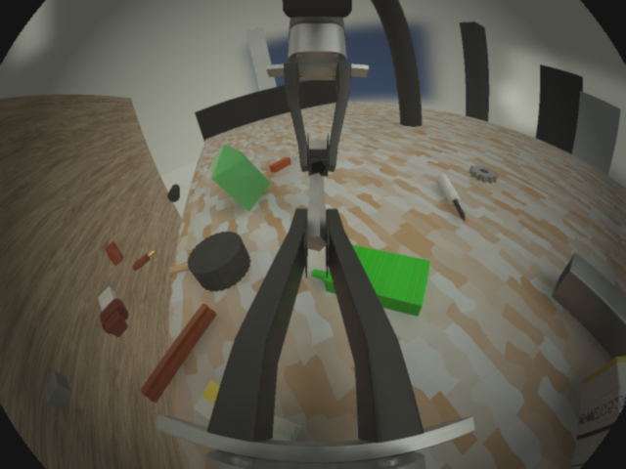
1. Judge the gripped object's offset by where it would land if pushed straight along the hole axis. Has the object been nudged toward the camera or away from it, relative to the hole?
Away from it
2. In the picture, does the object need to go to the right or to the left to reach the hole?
It needs to go to the right.
